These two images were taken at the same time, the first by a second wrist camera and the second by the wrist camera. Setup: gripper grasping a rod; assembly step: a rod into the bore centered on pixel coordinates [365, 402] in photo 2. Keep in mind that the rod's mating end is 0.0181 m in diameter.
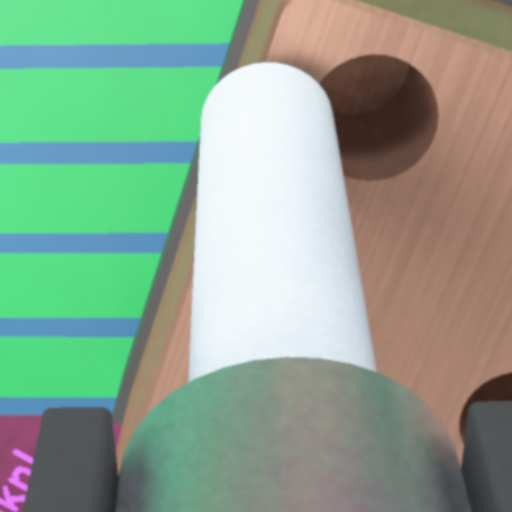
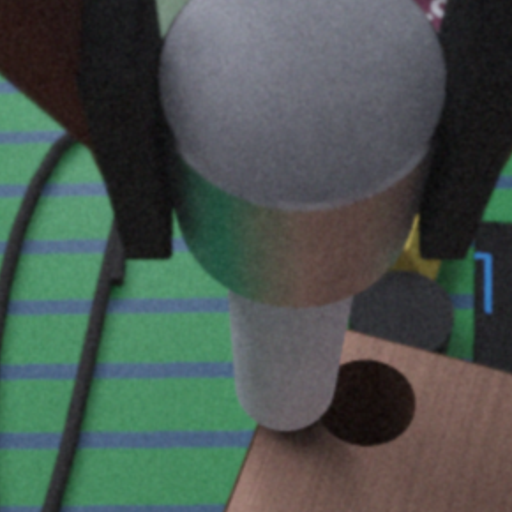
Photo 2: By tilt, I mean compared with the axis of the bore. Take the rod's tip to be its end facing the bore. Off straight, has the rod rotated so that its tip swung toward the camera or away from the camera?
Away from the camera

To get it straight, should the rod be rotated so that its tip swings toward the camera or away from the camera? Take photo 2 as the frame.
Toward the camera

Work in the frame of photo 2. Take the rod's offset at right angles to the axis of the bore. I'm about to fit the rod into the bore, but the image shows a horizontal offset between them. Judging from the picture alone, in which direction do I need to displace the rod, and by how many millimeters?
Right, 15.1 mm.

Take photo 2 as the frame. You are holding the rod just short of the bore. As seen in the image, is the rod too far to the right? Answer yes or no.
No

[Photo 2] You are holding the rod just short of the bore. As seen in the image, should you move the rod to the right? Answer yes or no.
Yes

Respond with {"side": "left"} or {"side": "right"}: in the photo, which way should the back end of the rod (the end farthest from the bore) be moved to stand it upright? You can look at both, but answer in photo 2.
{"side": "left"}

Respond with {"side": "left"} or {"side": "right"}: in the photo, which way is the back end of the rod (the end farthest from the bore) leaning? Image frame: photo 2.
{"side": "right"}
